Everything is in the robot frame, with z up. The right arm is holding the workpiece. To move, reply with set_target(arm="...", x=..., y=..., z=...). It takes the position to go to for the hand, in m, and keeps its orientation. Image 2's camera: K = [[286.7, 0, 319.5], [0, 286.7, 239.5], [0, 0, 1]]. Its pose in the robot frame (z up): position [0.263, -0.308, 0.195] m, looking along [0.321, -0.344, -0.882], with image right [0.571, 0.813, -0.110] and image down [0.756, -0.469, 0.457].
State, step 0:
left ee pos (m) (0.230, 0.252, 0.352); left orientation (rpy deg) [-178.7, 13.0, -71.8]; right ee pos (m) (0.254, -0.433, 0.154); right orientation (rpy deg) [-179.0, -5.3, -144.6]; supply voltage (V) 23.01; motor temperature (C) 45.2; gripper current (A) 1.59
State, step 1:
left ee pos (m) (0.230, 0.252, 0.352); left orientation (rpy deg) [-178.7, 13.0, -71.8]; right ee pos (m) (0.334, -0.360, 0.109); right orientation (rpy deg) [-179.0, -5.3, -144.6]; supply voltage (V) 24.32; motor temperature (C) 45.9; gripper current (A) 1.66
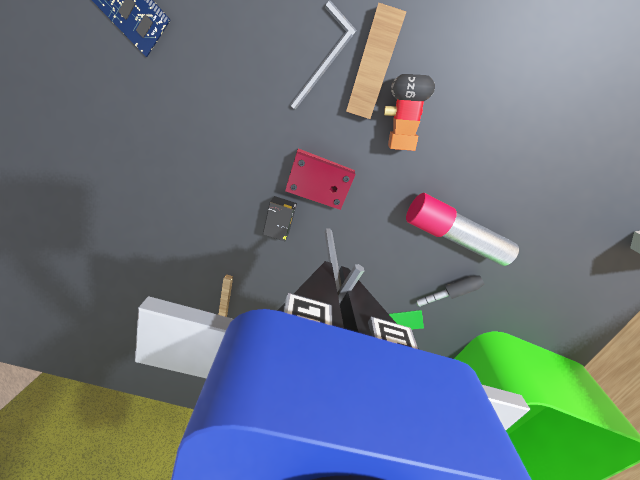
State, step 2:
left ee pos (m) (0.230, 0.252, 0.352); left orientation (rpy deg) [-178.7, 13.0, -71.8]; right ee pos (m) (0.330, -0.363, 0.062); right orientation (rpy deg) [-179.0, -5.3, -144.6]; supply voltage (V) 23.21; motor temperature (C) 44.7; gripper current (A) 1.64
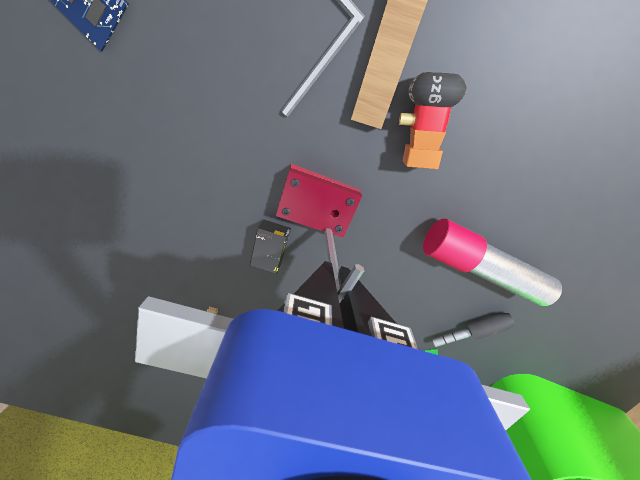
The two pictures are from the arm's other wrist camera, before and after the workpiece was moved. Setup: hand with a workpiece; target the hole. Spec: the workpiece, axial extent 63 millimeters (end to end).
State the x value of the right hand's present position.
0.330
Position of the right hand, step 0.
(0.254, -0.433, 0.154)
